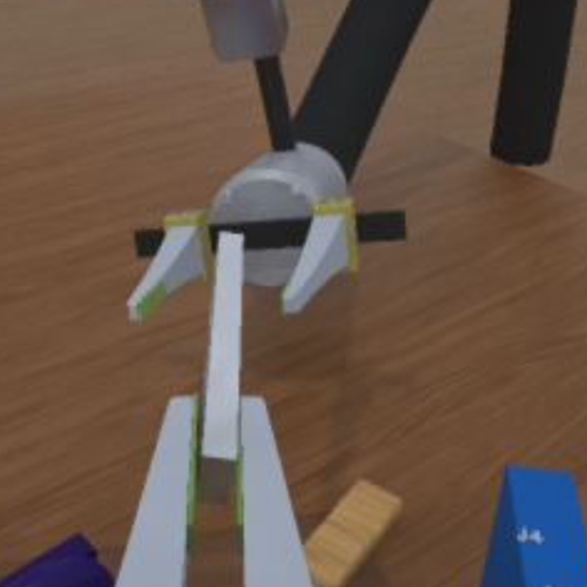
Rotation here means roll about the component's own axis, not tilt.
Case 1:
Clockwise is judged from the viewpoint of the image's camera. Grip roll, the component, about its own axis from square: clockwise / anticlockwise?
clockwise
